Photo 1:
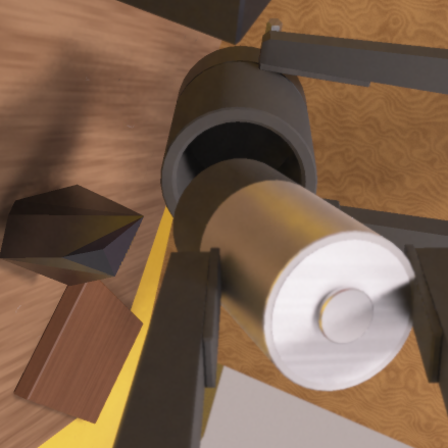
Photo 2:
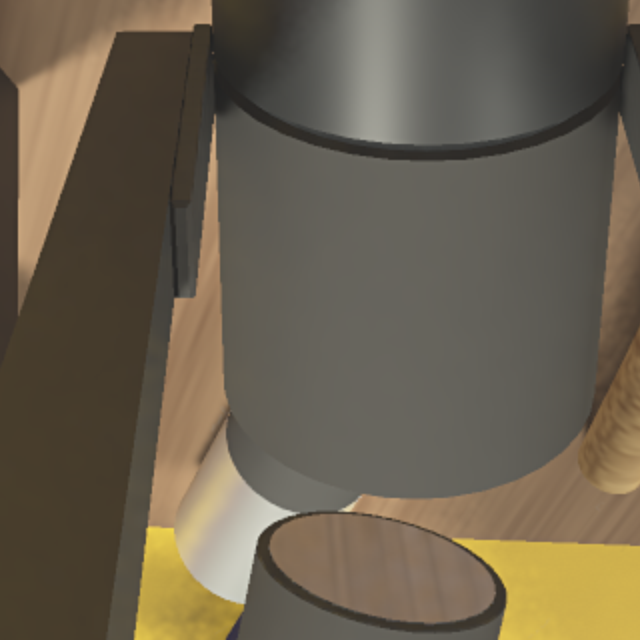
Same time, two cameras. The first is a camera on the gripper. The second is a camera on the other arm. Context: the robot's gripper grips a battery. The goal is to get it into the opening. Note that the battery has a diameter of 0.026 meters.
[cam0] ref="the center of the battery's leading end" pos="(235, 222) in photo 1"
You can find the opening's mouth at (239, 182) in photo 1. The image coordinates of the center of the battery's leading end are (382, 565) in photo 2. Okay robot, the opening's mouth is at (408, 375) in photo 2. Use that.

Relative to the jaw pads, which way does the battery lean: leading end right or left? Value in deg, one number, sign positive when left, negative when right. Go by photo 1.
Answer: 20.4
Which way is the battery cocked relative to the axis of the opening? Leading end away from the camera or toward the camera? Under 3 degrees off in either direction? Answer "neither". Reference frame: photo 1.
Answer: away
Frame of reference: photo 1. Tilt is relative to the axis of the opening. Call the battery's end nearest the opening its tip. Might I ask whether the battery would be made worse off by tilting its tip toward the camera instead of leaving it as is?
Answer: No
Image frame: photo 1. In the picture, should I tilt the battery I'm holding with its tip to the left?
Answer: No
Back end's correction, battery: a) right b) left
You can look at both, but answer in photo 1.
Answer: b
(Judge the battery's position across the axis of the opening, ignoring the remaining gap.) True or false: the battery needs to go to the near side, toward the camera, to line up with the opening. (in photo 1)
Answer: False
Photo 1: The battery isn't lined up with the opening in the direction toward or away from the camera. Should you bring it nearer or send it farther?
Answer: Farther
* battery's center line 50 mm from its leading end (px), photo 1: (343, 313)
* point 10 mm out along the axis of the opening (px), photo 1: (238, 201)
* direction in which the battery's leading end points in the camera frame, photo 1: [-0.38, -0.31, 0.87]
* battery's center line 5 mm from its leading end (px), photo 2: (372, 610)
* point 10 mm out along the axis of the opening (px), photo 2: (405, 457)
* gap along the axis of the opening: 25 mm
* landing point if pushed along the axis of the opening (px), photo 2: (386, 371)
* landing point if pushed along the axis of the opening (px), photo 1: (237, 174)
